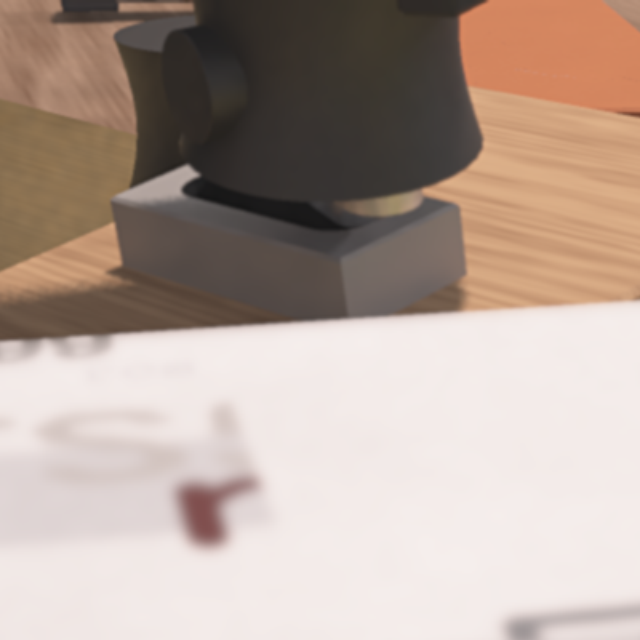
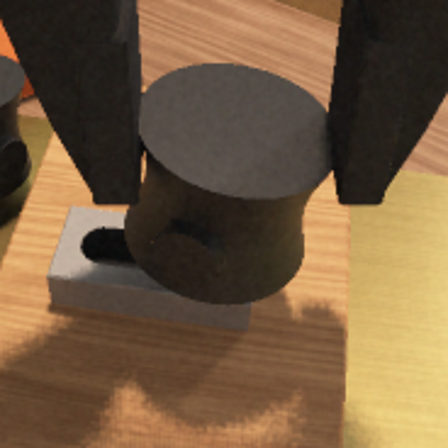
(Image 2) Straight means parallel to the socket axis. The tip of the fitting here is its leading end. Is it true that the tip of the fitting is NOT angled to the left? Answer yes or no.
no

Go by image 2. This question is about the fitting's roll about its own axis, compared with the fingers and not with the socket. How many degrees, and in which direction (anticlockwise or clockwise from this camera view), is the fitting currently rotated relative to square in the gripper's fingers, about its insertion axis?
23°, clockwise

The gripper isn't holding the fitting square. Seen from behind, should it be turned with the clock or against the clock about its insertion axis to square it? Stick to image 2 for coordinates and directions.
It should be turned against the clock.

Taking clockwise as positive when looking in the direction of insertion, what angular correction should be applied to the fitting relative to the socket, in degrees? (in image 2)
-15°

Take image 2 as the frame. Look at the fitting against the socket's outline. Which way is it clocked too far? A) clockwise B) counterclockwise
A

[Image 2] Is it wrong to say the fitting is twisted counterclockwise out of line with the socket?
Yes

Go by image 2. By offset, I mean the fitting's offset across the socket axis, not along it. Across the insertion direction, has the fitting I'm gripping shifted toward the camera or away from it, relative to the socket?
It has shifted toward the camera.

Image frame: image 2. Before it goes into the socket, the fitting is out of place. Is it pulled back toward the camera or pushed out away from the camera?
Pulled back

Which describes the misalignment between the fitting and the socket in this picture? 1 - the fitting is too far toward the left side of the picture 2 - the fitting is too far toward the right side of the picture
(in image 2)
2

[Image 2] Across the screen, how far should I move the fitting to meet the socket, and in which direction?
9.6 mm to the left
